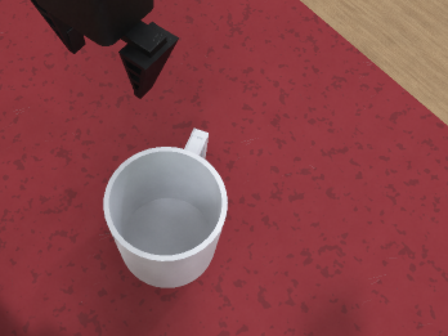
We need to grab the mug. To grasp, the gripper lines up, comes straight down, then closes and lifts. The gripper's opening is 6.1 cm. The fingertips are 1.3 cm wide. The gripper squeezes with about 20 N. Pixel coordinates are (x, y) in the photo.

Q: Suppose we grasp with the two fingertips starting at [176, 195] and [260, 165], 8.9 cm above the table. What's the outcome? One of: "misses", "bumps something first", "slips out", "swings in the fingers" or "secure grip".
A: misses
